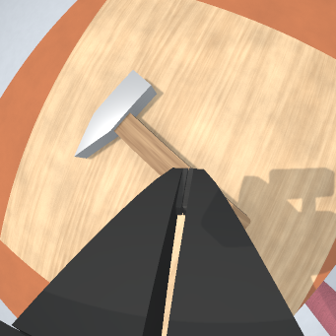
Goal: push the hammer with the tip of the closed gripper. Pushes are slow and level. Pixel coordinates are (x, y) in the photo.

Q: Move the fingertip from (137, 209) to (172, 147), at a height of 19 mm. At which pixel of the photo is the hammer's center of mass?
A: (122, 117)

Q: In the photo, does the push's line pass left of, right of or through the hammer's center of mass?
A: Right of it

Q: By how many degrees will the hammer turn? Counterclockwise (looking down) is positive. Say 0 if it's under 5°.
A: 22
